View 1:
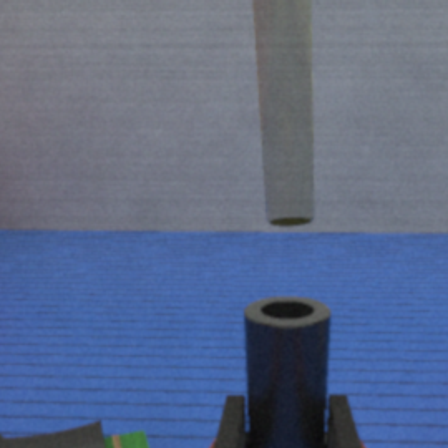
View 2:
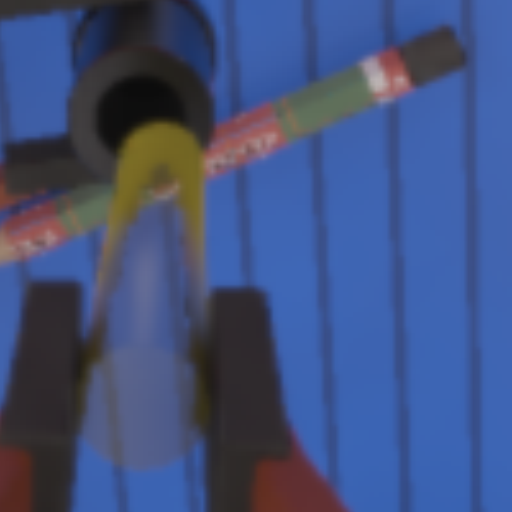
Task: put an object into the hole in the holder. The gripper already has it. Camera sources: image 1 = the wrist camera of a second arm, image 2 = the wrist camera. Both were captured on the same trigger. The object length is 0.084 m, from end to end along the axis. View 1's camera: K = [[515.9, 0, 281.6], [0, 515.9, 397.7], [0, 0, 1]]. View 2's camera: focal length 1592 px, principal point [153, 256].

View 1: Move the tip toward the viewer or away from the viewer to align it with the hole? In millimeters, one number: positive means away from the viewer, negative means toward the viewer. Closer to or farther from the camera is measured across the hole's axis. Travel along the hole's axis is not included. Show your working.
View 1: tip at [290, 221], hole at [287, 309]
View 2: tip at [162, 163], hole at [140, 119]
Let g be the gap along the axis, d the offset away from view 1's camera, and s the offset to the right in view 1
s ≈ 0.6 mm
In view 1 it looks 21.0 mm out along the axis: 0.94 g + 0.34 d = 21.0
In view 2 it looks 3.4 mm across the axis (right is positive): 0.98 d + 0.19 s = 3.4
Solving: g = 21.1 mm, d = 3.4 mm
Final answer: -3.4
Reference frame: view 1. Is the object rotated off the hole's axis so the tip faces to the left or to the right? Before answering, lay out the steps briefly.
Tip at [290, 221]
30 mm back along its center line: [284, 75]
If it were straight, that would be at [291, 75]
The difference has a component of 6.9 px to the left
At about 4.71 px/mm, that's 6.9 / 4.71 = 1.5 mm
Its tail end leans asin(1.5 / 30) = 3° that way, so its tip points to the right
Final answer: Right
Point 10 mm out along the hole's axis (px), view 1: [287, 271]
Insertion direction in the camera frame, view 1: [0.00, 0.87, 0.49]
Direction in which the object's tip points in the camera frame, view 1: [0.05, 0.86, 0.50]
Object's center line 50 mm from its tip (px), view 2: [152, 280]
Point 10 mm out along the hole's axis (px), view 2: [139, 138]
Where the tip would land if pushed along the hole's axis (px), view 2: [163, 121]
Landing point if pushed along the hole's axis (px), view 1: [289, 305]
